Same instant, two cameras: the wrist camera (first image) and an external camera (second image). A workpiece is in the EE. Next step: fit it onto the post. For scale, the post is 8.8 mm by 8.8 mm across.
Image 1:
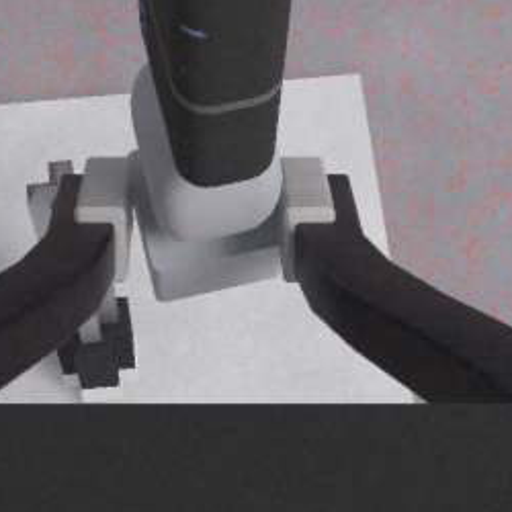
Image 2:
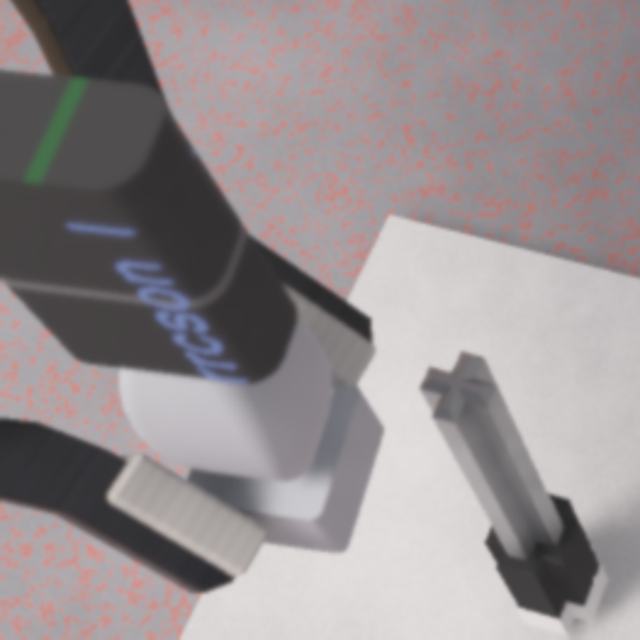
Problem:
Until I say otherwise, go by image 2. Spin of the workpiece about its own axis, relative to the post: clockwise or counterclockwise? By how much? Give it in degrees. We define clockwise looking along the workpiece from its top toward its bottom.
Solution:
7.9° counterclockwise
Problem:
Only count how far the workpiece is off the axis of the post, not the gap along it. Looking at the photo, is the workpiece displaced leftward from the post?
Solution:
Yes
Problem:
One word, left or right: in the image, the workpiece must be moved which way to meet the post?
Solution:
right
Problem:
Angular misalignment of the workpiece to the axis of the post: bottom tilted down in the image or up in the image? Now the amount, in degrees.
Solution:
0.1° down
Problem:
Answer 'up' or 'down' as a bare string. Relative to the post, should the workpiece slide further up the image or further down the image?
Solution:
up
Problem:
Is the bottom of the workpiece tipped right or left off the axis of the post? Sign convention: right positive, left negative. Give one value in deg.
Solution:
0.5
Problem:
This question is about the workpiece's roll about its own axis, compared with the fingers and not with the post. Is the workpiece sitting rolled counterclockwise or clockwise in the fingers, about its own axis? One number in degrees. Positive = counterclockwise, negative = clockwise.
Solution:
13.5
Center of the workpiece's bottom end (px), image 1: (204, 232)
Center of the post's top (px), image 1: (60, 188)
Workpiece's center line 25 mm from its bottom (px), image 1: (205, 143)
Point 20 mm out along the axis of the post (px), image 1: (44, 116)
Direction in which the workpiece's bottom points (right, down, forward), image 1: [0.00, 0.40, 0.91]
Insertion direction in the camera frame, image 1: [0.00, 0.41, 0.91]
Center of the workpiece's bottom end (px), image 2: (302, 479)
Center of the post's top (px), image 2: (456, 382)
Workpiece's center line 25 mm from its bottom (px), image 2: (228, 385)
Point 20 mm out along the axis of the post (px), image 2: (416, 305)
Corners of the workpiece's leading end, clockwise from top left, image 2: (259, 407), (388, 424), (347, 556), (213, 537)
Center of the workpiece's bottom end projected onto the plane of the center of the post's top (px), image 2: (315, 497)
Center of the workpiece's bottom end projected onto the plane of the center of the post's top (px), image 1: (204, 248)
